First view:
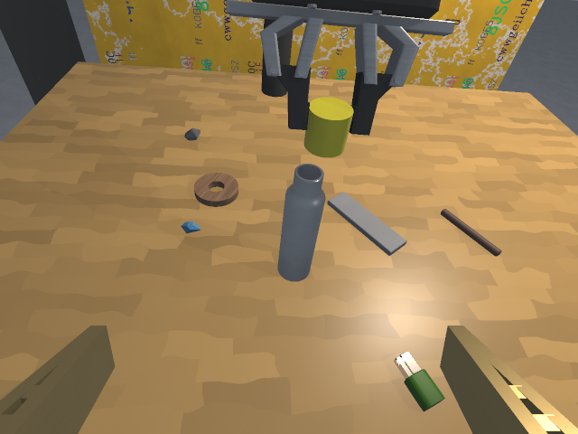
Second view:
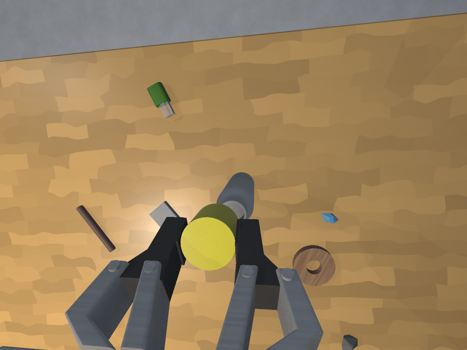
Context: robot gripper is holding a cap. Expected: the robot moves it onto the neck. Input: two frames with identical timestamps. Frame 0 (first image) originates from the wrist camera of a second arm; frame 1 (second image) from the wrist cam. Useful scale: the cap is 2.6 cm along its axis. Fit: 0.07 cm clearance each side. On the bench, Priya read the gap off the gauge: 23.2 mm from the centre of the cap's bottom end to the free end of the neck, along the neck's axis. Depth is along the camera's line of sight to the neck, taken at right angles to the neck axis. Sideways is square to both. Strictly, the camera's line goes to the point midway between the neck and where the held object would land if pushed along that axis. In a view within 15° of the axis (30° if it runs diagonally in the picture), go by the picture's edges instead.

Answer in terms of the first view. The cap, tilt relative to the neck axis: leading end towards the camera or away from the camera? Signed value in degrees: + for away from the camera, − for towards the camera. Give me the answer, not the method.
+1
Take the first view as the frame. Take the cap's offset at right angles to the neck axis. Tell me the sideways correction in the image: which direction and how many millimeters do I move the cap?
Left, 6.6 mm
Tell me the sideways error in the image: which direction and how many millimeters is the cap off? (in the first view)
Right, 6.6 mm
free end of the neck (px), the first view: (309, 172)
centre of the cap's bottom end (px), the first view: (324, 145)
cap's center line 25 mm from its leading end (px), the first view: (330, 109)
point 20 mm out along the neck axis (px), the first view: (313, 147)
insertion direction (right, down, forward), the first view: [-0.08, 0.71, 0.70]
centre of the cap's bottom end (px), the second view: (216, 225)
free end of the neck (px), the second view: (232, 214)
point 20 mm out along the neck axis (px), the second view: (228, 225)
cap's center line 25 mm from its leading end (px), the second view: (208, 243)
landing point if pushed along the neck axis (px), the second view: (222, 212)
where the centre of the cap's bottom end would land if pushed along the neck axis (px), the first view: (318, 174)
